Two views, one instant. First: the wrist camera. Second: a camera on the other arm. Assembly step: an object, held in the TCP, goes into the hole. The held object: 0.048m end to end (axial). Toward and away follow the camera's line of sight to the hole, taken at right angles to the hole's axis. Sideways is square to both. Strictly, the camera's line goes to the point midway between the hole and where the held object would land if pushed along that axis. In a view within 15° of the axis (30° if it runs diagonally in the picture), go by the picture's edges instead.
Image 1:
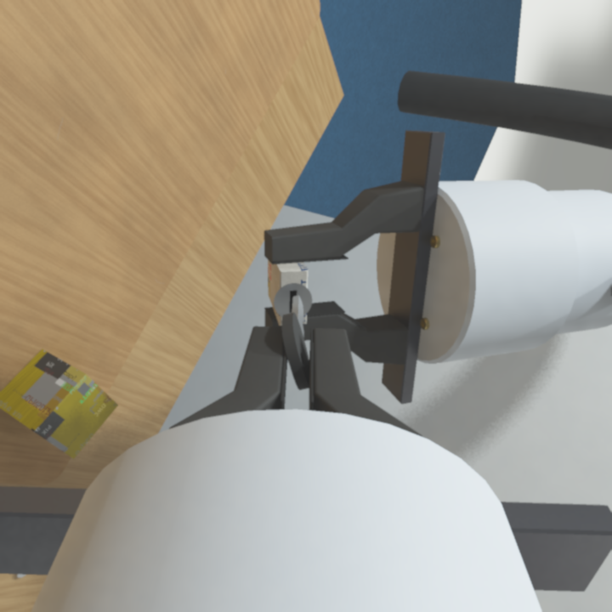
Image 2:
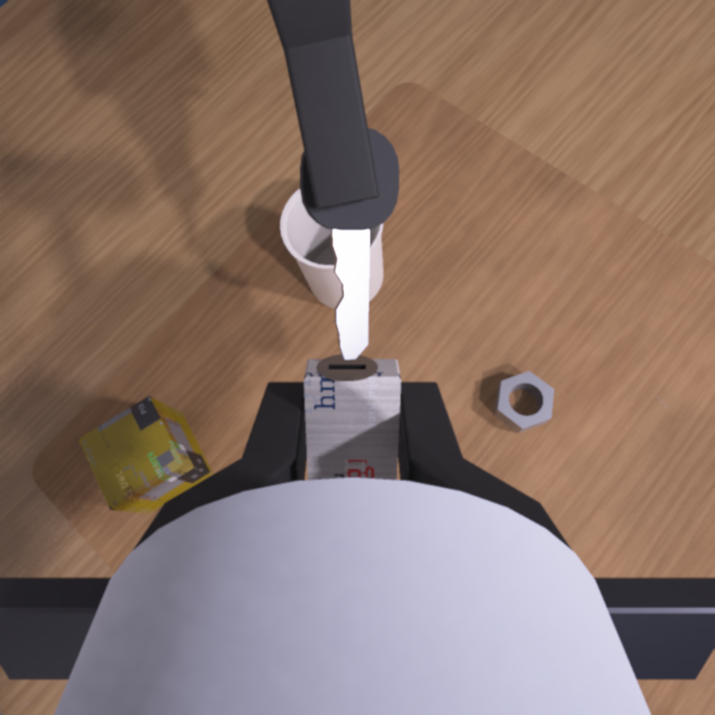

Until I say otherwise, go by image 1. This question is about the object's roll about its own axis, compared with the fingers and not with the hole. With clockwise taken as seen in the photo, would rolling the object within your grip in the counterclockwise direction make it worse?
Yes
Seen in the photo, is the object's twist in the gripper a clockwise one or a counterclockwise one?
It's a counterclockwise twist.
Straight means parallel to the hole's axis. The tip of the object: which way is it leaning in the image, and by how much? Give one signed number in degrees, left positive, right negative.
-10.1°
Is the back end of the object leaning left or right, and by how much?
Left, 10.1°
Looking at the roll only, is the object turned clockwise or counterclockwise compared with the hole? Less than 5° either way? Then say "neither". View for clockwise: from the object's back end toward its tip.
Counterclockwise
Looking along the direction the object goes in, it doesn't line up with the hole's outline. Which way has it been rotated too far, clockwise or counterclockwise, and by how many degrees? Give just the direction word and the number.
counterclockwise 16.2
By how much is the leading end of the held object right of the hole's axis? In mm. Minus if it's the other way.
1.6
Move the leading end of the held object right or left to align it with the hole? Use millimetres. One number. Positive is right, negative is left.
-1.6
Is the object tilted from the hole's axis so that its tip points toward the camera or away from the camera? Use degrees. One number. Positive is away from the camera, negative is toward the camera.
5.4
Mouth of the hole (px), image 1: [293, 301]
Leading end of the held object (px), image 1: [299, 303]
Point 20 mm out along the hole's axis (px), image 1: [303, 323]
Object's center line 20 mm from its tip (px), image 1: [298, 325]
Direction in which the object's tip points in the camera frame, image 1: [0.01, -0.36, 0.93]
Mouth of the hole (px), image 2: [347, 367]
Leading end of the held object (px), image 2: [348, 358]
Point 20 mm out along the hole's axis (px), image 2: [346, 281]
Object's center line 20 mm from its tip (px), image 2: [349, 266]
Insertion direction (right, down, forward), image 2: [0.00, 0.90, 0.43]
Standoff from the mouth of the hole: 3.0 mm
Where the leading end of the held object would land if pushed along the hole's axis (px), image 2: [348, 370]
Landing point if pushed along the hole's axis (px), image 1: [297, 300]
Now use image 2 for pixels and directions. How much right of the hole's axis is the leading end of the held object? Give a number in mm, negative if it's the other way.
0.4
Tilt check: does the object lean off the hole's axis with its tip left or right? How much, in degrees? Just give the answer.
0.6° left
